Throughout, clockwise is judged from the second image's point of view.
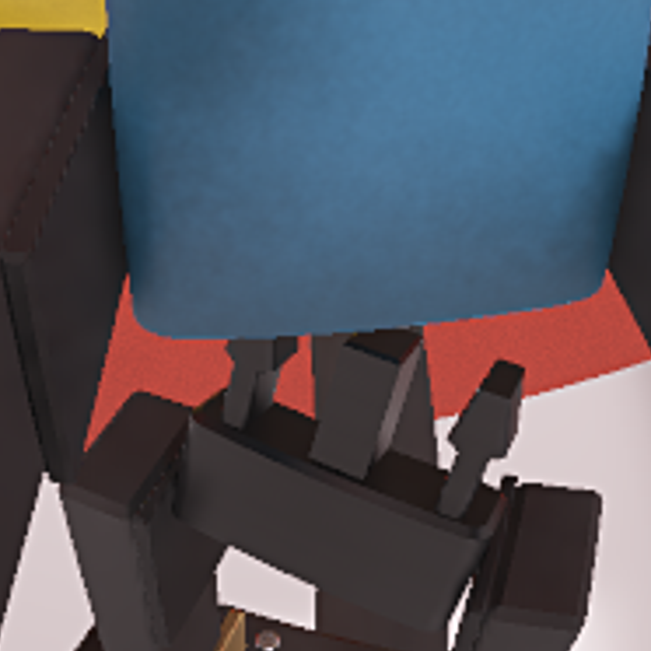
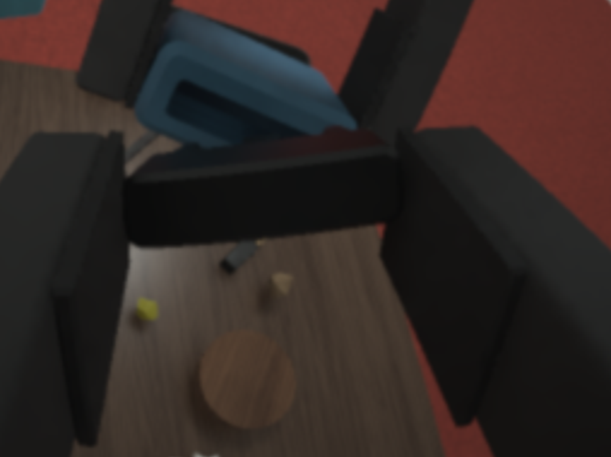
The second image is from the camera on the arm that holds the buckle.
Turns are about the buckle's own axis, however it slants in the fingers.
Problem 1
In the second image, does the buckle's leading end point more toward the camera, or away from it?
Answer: away
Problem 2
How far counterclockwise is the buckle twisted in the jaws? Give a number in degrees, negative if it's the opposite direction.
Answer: 7
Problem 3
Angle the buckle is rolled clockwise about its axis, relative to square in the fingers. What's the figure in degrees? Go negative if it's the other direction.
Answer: -7
